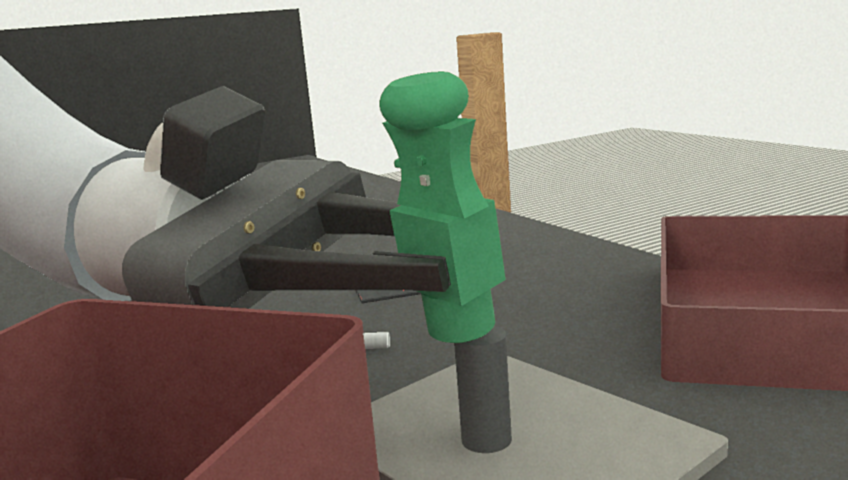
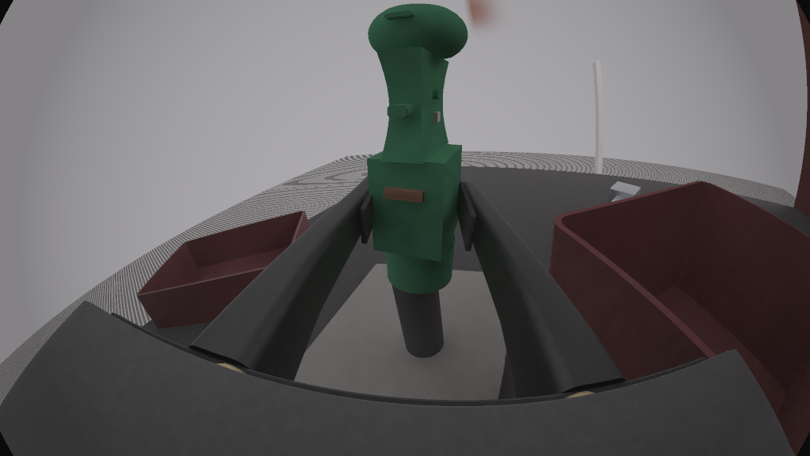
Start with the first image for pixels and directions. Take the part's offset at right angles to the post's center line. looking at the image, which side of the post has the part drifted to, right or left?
left
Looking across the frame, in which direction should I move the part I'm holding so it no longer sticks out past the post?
To the right.
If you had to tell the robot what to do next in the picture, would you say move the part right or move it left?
I'd say move it right.
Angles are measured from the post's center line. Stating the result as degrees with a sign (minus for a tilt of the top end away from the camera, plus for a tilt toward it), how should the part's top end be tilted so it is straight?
-6°
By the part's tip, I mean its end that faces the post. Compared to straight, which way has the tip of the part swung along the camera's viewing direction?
Away from the camera
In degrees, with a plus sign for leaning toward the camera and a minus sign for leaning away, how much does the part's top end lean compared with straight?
+6°
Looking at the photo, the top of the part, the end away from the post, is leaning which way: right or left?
left
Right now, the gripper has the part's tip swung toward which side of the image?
Right
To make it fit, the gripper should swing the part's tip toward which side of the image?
Left
